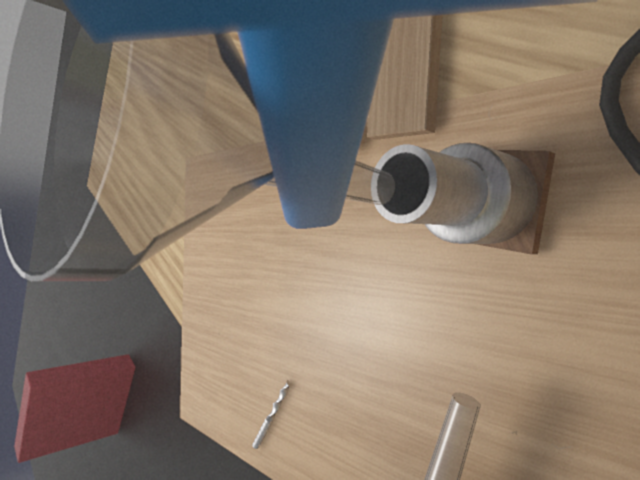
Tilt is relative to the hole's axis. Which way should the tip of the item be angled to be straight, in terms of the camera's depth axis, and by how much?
Toward the camera, 3°
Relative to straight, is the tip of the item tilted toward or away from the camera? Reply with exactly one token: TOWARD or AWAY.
AWAY
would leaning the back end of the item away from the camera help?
yes
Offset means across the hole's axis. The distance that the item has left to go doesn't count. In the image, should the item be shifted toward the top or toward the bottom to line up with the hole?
Toward the top
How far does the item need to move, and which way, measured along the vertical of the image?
2.4 mm toward the top
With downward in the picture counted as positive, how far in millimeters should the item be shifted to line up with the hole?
-2.4 mm
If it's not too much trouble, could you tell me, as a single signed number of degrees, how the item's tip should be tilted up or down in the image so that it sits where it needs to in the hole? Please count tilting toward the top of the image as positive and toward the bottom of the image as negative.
+4°
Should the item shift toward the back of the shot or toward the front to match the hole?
Toward the front
